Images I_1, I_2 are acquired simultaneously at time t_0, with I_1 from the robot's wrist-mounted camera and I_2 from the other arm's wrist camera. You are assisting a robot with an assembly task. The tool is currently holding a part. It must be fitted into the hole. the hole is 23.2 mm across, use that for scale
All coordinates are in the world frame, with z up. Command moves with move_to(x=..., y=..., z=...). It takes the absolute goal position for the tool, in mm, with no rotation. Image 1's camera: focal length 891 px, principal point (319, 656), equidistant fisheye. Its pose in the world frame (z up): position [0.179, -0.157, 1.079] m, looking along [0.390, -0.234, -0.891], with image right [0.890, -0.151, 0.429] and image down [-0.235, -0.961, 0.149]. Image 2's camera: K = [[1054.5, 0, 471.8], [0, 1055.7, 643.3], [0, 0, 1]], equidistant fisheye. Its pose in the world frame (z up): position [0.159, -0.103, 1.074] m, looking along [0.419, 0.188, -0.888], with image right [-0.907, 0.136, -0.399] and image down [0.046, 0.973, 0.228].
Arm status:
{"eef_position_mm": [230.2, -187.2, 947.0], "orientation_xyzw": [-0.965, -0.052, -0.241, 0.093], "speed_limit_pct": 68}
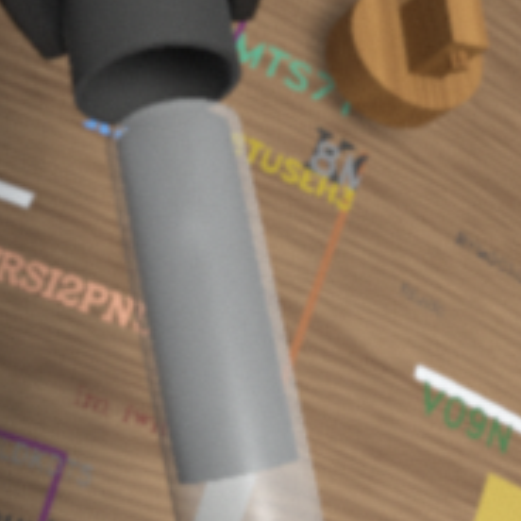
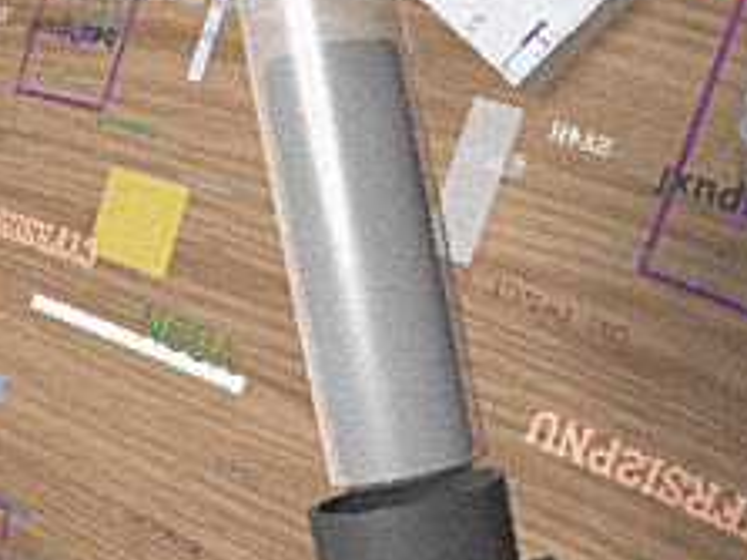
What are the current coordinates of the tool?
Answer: [230.2, -187.2, 947.0]
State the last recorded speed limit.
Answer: 68%
